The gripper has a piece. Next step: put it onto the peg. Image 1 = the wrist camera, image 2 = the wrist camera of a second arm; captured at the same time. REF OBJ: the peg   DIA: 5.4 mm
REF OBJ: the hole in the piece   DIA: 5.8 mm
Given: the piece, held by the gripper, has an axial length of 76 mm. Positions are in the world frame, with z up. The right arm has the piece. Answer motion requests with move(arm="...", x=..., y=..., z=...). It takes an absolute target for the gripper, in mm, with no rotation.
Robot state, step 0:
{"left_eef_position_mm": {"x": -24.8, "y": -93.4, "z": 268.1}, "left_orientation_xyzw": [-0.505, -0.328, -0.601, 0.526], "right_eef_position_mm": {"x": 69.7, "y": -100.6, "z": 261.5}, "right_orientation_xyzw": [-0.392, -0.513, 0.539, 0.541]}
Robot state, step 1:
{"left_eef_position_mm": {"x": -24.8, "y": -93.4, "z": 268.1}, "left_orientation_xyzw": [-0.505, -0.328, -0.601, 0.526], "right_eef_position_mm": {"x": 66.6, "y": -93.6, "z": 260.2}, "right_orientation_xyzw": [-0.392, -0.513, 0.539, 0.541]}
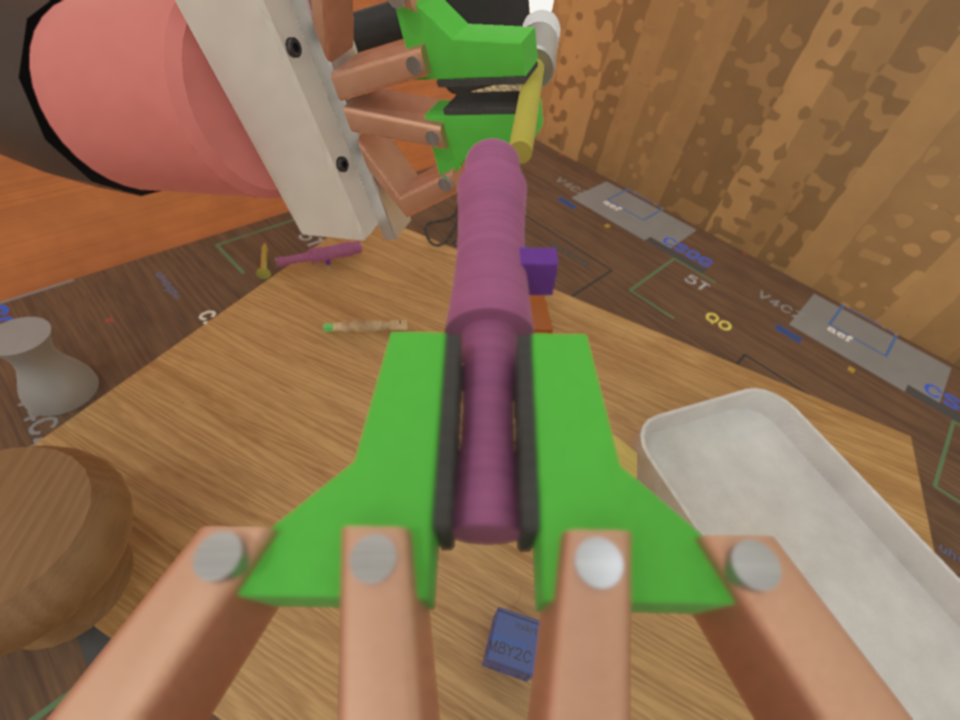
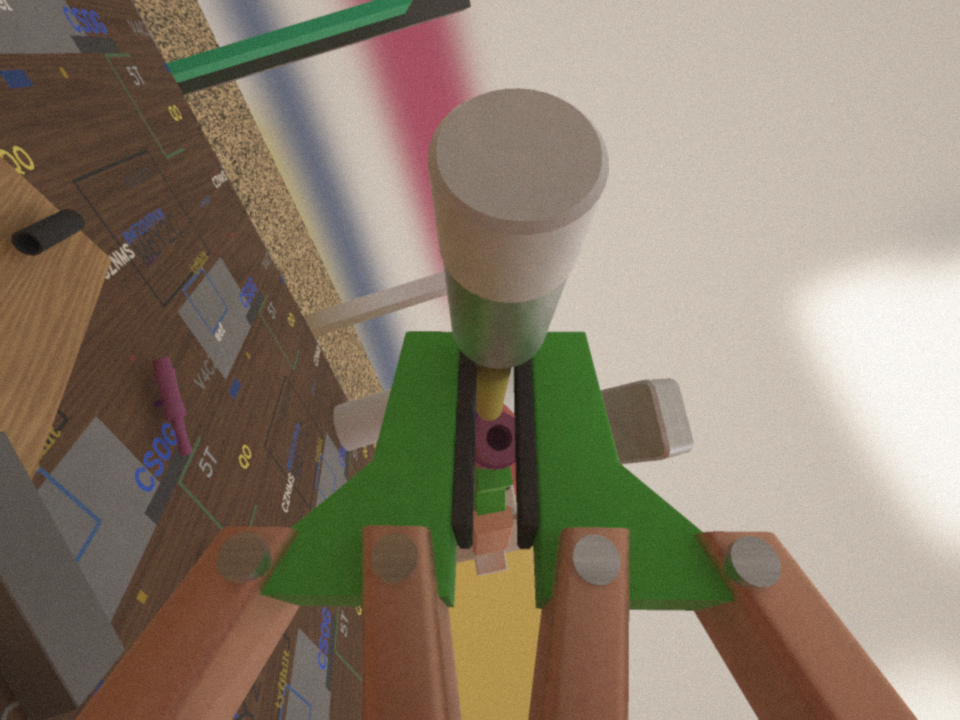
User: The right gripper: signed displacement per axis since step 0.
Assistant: {"x": -3.1, "y": 7.0, "z": -1.3}
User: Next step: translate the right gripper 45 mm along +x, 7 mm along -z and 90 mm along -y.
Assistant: move(arm="right", x=111.6, y=-183.6, z=253.2)
